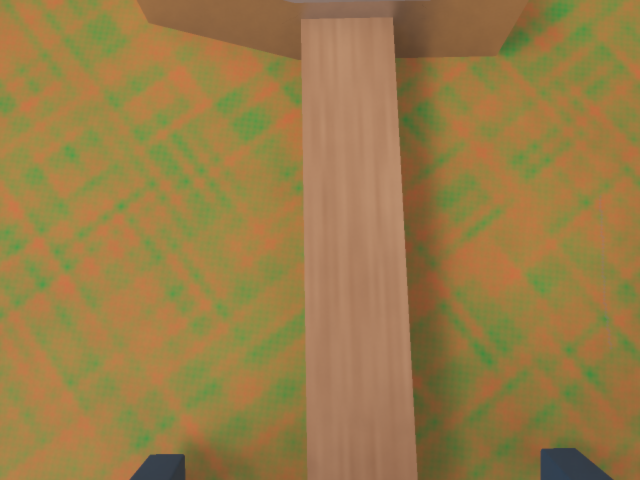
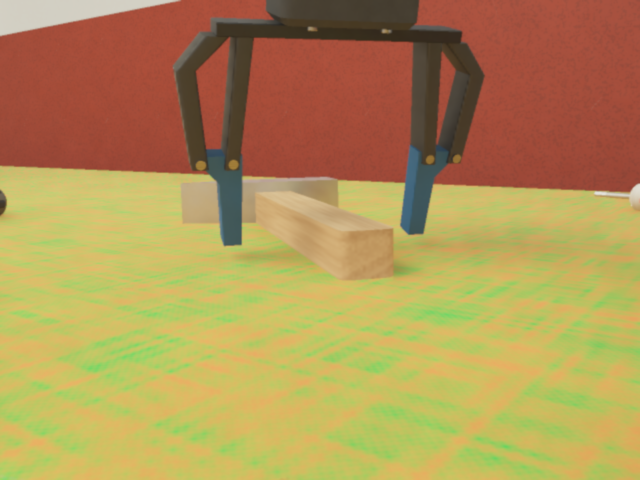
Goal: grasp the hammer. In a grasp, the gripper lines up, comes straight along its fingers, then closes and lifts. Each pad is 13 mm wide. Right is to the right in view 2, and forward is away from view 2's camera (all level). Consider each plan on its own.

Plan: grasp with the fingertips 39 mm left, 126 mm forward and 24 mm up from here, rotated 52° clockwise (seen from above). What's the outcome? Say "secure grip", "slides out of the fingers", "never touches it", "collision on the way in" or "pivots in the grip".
never touches it

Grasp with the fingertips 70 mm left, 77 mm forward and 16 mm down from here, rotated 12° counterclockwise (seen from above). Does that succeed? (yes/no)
no
